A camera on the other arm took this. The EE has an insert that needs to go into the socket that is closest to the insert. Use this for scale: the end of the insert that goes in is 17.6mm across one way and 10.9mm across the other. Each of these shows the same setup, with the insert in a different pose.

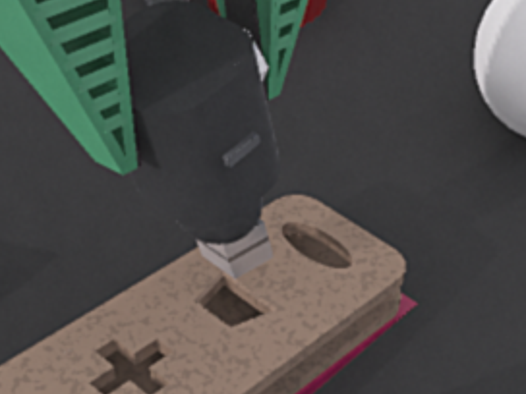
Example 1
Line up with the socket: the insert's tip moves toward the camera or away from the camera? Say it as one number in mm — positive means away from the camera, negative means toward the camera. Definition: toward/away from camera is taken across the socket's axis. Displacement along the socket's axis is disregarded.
-5

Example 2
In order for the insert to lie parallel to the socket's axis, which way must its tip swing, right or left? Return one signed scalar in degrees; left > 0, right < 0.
10

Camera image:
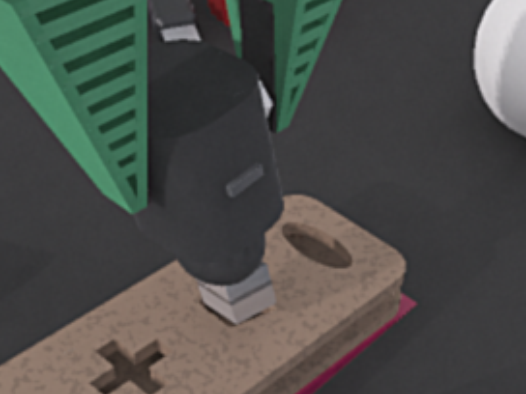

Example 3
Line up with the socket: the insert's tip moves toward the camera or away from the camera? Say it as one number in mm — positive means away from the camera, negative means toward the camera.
6

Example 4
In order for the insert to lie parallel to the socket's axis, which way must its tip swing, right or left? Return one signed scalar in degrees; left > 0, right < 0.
10

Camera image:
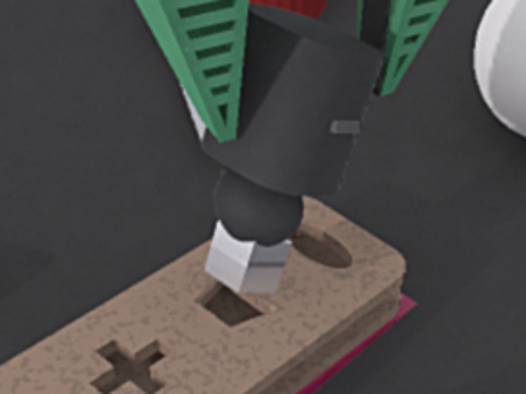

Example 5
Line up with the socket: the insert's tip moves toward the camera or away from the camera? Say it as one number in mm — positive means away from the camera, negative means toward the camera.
2

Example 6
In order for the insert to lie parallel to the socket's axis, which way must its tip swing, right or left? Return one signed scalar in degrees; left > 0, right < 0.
-18

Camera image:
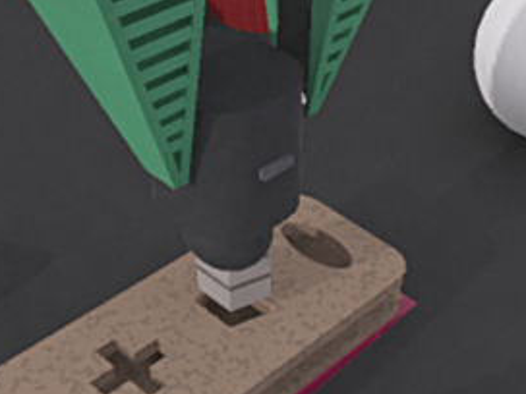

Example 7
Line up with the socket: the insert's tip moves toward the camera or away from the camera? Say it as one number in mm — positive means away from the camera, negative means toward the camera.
0

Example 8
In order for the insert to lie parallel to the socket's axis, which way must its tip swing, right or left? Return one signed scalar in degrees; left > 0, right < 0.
0

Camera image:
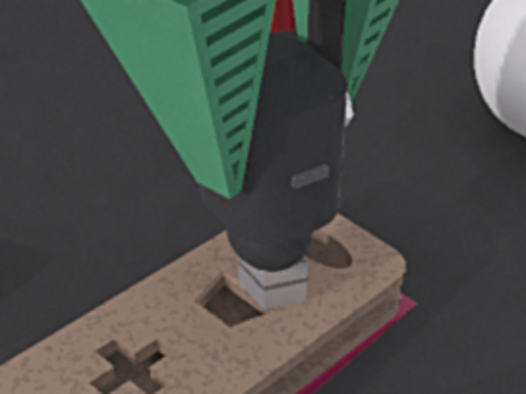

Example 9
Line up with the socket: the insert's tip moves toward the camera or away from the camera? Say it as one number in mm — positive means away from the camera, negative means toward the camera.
-4

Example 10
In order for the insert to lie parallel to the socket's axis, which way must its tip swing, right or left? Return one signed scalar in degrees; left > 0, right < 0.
0

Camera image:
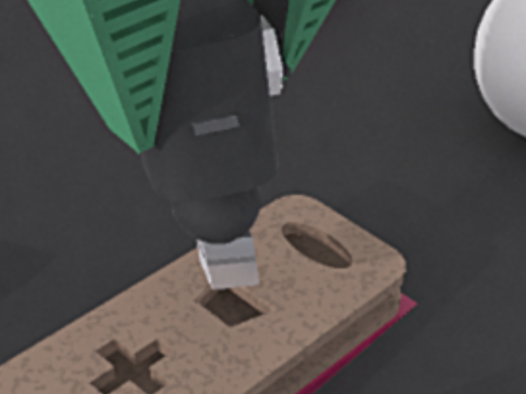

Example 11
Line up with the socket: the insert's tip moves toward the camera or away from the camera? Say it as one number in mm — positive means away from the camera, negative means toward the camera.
2

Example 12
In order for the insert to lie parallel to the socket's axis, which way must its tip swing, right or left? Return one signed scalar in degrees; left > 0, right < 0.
6

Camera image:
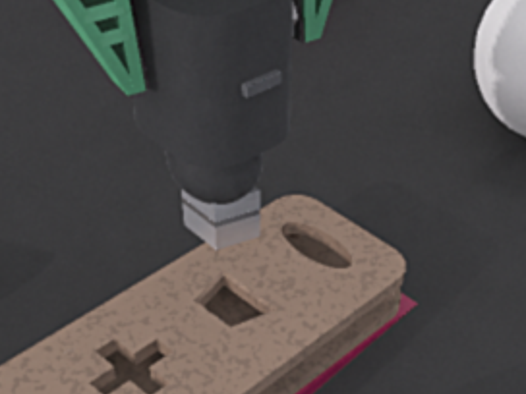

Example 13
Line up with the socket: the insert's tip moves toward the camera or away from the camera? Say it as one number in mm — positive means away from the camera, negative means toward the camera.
-1

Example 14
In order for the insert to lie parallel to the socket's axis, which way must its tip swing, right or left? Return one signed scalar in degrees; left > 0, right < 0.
0
